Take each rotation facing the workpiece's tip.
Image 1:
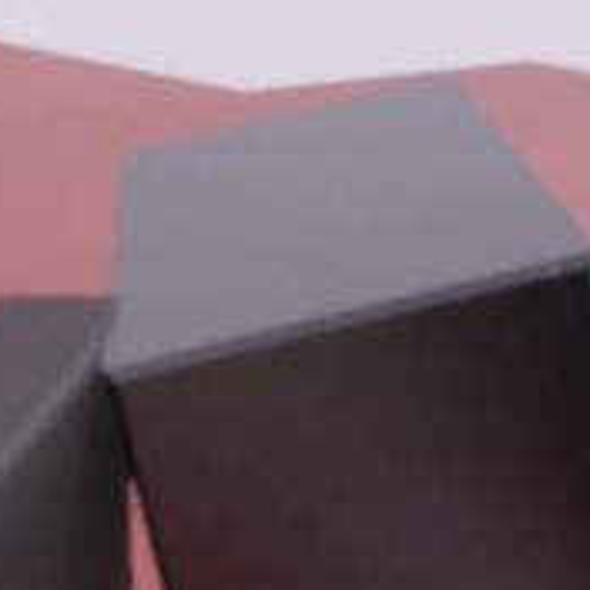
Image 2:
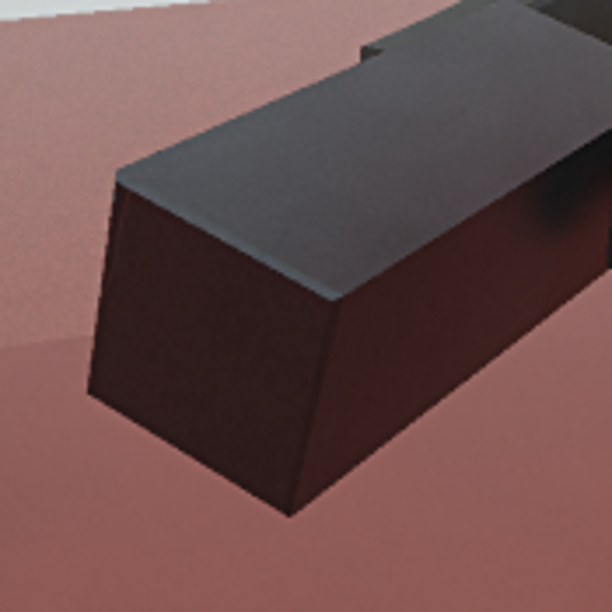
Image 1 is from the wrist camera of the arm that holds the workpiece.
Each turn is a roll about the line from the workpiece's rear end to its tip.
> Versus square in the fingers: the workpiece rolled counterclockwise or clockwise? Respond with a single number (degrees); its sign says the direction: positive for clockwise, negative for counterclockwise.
13
